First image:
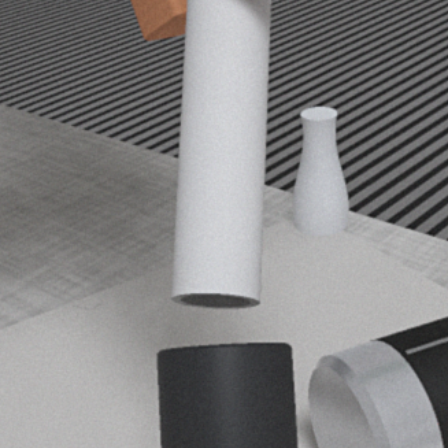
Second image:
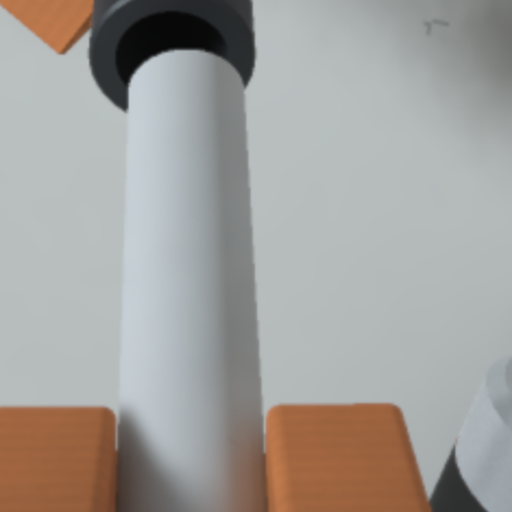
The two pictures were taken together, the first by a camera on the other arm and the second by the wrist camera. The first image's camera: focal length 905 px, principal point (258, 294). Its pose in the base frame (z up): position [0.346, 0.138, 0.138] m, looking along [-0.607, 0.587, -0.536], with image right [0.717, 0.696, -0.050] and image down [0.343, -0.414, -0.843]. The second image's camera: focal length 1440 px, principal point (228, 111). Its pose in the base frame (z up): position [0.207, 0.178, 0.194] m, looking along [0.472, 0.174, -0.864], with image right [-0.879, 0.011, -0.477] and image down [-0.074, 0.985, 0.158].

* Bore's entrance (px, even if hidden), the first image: (224, 347)
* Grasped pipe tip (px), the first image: (215, 301)
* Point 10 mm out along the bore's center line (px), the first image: (219, 265)
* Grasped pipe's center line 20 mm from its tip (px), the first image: (222, 146)
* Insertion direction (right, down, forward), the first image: [0.06, 0.99, -0.11]
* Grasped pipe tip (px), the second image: (186, 93)
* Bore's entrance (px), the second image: (172, 59)
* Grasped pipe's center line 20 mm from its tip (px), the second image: (188, 251)
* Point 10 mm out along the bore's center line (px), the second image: (171, 119)
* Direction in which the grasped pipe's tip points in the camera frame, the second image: [-0.03, -0.68, 0.74]
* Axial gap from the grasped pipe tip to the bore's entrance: 5.8 mm
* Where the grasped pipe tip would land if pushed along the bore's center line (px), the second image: (186, 59)
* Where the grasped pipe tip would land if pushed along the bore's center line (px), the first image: (218, 348)

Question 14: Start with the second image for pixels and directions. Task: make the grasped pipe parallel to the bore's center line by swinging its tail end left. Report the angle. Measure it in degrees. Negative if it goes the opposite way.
0.6

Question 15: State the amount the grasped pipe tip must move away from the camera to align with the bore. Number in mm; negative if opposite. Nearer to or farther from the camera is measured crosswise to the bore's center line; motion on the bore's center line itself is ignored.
0.0

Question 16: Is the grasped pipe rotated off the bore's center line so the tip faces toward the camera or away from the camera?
Toward

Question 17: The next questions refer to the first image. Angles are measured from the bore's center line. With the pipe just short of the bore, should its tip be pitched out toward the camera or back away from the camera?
Back away from the camera
